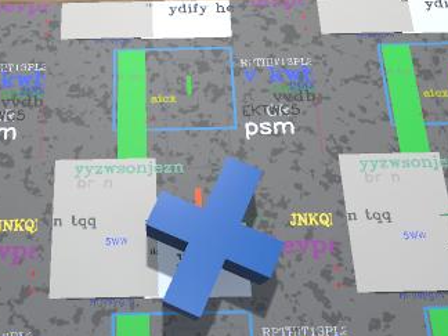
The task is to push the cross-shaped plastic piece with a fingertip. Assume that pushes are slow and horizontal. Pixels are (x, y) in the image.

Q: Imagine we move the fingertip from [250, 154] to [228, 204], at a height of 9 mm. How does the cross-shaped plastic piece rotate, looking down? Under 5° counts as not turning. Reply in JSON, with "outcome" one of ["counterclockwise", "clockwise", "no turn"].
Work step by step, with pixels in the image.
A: In the image, it goes mostly down.
The center of mass is at [211, 239].
The push's line passes through the center of mass.
Pushing down, through the center of mass, slides it with almost no turn.
Answer: {"outcome": "no turn"}
